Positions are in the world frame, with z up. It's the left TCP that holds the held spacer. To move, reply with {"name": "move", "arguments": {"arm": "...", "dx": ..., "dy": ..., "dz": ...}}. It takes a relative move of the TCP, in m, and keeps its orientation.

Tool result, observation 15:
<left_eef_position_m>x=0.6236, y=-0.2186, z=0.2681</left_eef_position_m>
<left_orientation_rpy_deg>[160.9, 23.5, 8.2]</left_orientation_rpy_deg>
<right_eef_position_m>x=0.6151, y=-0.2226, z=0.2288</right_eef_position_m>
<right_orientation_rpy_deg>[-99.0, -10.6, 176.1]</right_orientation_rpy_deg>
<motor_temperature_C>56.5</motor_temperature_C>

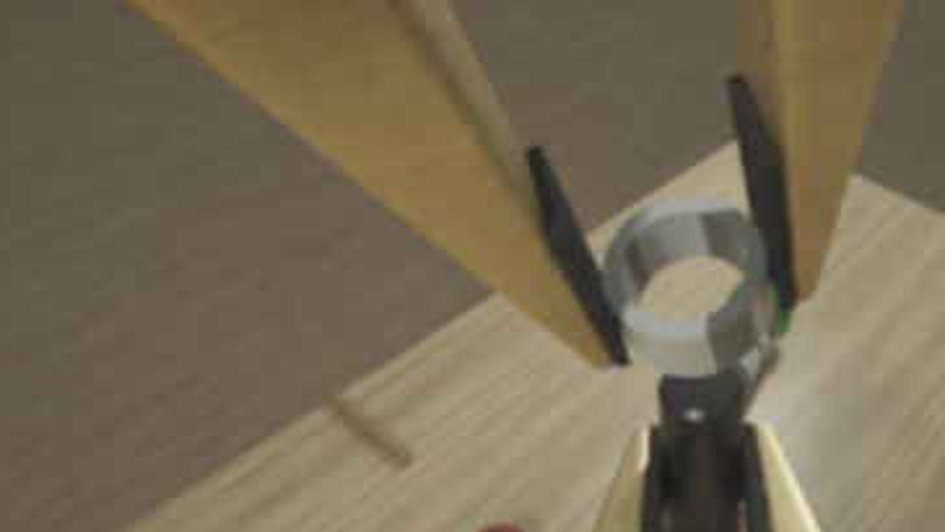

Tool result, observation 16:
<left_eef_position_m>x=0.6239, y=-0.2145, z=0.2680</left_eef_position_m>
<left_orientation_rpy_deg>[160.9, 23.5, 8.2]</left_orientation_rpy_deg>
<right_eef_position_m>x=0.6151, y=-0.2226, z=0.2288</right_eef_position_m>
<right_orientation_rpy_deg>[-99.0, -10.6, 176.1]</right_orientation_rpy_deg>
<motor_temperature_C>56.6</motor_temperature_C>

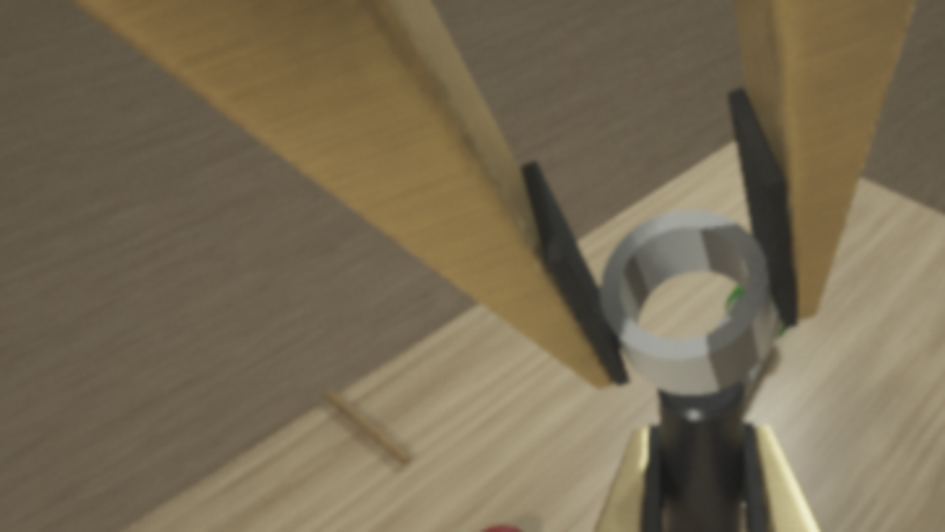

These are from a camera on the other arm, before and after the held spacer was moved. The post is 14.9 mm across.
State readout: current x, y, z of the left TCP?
x=0.6239, y=-0.2145, z=0.2680

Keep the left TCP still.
{"name": "move", "arguments": {"arm": "left", "dx": 0.0000, "dy": 0.0000, "dz": 0.0000}}
